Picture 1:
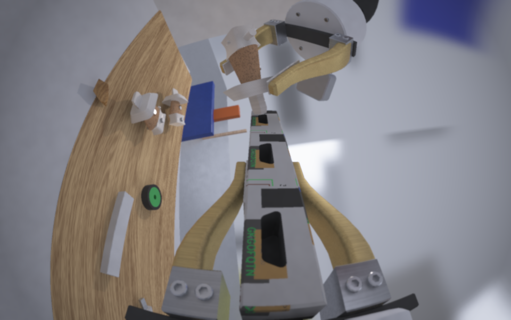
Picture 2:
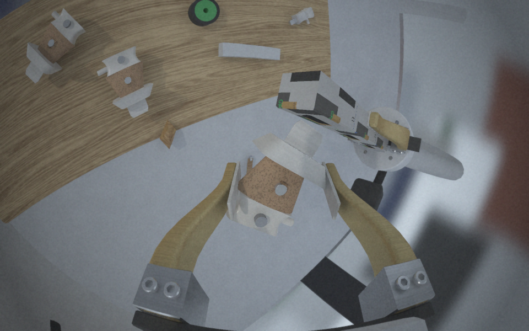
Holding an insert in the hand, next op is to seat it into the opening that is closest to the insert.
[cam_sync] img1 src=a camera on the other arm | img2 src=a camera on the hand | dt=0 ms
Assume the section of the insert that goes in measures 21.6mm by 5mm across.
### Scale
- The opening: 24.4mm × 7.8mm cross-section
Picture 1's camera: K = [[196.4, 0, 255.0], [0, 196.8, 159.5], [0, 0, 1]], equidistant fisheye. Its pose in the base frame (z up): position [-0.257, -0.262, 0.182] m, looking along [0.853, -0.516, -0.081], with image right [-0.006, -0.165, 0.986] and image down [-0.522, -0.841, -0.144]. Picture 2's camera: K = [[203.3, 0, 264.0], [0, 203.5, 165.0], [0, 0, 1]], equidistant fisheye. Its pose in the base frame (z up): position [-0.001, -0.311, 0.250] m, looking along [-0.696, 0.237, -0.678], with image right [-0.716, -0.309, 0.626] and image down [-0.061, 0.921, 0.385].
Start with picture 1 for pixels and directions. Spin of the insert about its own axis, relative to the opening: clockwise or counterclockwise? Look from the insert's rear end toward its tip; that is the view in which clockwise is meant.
counterclockwise

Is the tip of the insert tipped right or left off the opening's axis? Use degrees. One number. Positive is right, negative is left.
16

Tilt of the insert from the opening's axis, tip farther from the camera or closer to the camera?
closer
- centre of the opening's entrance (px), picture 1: (262, 118)
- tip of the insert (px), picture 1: (259, 113)
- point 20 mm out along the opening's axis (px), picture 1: (263, 95)
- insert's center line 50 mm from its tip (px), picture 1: (243, 56)
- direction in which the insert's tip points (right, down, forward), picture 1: [0.27, 0.91, 0.32]
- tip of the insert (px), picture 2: (310, 126)
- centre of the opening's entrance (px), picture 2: (315, 119)
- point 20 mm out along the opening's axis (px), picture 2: (308, 152)
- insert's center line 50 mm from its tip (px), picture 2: (267, 196)
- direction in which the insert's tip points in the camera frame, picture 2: [0.52, -0.84, -0.17]
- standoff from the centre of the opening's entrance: 4.7 mm
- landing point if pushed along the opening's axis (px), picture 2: (312, 119)
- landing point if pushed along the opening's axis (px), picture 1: (259, 118)
